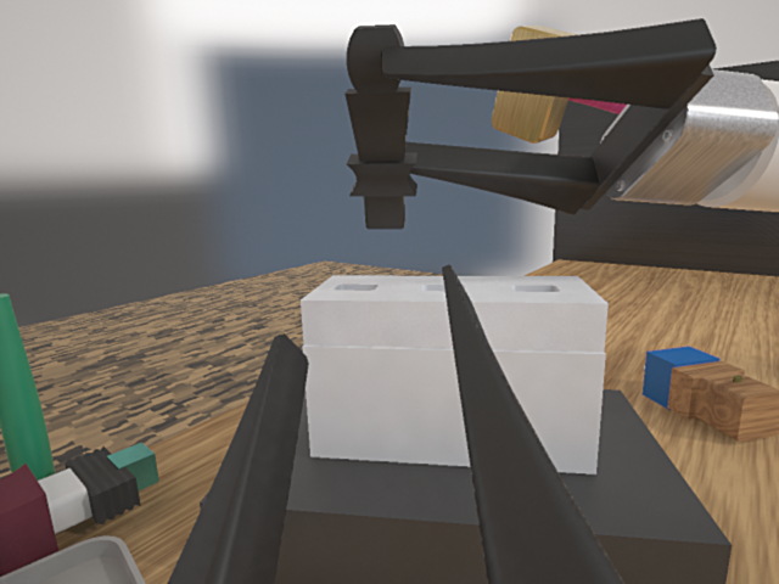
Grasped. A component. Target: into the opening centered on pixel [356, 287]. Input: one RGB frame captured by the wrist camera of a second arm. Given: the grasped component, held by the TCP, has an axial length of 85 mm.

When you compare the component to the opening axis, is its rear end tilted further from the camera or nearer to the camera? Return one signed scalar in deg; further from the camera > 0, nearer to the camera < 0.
-20

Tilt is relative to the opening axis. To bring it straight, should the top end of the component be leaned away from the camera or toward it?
Lean it 20 degrees away from the camera.

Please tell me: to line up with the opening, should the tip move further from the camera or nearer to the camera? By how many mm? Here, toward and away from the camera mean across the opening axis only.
Hard to tell from this view: somewhere between 1 mm nearer and 11 mm further. I'd look again from closer, or from another side.

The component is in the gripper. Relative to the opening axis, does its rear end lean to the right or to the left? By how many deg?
2 deg left

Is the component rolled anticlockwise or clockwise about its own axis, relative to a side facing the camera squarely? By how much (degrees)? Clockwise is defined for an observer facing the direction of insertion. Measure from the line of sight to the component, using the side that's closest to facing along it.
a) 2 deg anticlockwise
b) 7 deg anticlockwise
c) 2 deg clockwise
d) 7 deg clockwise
d

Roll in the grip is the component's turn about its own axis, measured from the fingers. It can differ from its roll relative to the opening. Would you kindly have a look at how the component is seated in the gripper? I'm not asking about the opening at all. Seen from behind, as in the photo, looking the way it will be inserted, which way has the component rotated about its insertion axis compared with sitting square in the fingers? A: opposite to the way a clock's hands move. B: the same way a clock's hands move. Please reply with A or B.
B
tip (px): (385, 224)
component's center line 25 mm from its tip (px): (383, 174)
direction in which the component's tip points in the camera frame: [0.04, 0.83, 0.56]
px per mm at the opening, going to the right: 2.0
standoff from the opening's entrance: 31 mm
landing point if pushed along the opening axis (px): (387, 286)
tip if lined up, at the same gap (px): (353, 225)
